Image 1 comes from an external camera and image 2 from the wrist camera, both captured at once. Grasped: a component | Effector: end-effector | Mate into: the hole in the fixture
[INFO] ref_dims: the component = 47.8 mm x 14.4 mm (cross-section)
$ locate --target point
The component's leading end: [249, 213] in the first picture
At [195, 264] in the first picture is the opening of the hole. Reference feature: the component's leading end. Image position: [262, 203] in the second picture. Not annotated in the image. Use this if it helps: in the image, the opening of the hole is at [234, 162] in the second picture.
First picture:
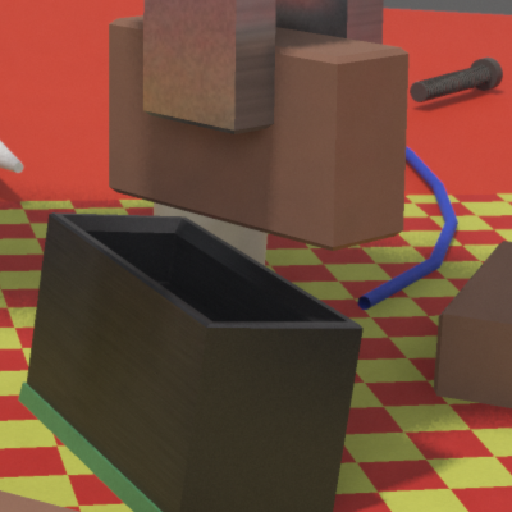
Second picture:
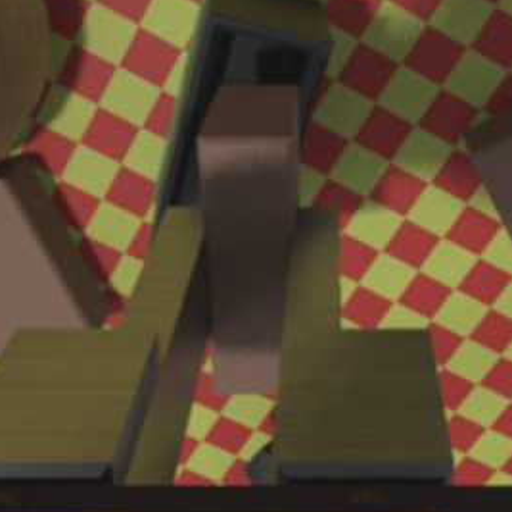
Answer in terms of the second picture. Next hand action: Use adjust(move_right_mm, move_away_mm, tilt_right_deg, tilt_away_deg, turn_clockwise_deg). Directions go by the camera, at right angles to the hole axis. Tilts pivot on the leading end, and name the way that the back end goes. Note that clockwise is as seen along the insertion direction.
adjust(-5.2, -4.4, 6, 4, 17)
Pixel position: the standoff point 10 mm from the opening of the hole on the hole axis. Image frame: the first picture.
[205, 199]
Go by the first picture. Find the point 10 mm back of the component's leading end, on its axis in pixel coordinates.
[250, 147]
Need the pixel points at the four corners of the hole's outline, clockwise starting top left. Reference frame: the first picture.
[77, 218], [176, 221], [329, 317], [219, 317]
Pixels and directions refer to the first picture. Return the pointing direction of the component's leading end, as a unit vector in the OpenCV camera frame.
[-0.01, 0.98, 0.20]
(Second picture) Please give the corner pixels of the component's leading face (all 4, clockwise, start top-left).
[224, 88], [293, 88], [297, 306], [234, 306]
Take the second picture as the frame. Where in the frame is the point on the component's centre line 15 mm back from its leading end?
[255, 240]
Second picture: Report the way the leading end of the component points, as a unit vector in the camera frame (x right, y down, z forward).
[0.00, -0.35, 0.94]
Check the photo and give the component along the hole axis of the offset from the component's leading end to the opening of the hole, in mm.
8.9
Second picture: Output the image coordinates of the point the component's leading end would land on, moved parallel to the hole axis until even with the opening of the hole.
[261, 181]
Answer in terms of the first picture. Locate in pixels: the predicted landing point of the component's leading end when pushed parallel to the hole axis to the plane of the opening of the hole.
[241, 270]
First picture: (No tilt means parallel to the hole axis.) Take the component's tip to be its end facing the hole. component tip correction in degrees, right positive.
-8
